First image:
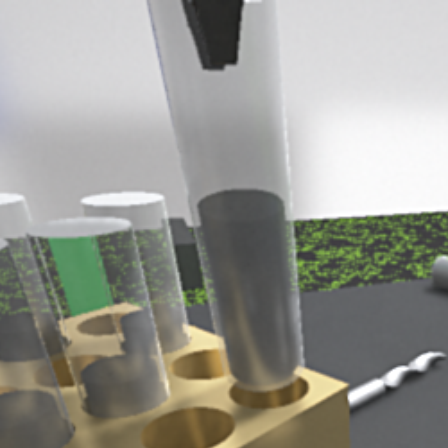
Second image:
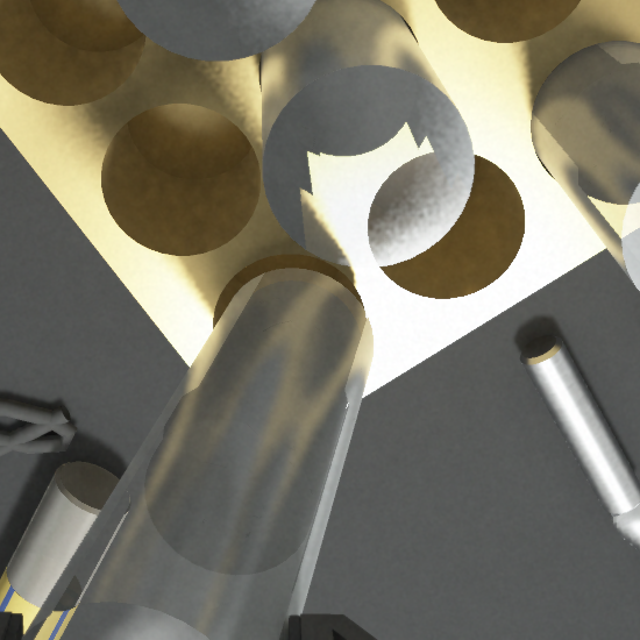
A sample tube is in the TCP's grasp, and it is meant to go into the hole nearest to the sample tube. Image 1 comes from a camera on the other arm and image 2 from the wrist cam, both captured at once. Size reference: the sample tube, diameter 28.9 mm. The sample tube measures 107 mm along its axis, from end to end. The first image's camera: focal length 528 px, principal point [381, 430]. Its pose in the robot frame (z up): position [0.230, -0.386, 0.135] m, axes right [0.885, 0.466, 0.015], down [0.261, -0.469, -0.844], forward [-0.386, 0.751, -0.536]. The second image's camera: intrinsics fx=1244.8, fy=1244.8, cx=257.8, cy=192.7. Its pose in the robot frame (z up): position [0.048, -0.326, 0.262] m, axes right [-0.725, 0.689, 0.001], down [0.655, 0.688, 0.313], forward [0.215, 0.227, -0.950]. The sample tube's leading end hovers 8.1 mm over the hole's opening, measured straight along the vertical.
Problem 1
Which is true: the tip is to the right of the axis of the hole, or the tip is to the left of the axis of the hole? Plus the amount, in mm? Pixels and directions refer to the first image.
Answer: Left, 1.0 mm
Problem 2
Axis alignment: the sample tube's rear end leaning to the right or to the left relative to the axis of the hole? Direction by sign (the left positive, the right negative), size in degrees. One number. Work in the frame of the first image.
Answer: 1
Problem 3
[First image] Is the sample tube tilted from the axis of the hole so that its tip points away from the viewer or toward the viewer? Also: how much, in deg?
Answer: Away, 12°
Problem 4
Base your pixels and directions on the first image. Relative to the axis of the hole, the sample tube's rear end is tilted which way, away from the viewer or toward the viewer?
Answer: Toward
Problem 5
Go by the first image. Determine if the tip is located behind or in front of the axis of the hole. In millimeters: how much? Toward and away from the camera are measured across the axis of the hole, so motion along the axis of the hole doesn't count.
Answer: Behind, 1.2 mm
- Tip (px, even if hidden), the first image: [264, 368]
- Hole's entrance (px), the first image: [269, 389]
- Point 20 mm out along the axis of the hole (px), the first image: [263, 339]
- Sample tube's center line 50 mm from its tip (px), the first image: [245, 235]
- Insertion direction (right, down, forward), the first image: [-0.01, 0.84, 0.54]
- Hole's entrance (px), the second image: [289, 325]
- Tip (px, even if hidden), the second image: [297, 339]
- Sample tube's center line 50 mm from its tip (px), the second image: [241, 467]
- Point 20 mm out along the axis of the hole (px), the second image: [292, 372]
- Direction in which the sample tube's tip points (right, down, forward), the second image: [0.20, -0.27, 0.94]
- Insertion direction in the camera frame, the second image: [0.00, -0.31, 0.95]
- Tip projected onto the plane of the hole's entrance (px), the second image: [296, 321]
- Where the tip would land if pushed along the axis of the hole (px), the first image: [266, 387]
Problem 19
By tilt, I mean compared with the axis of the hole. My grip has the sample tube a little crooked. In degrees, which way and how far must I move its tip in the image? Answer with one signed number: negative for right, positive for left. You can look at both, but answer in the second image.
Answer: 11°
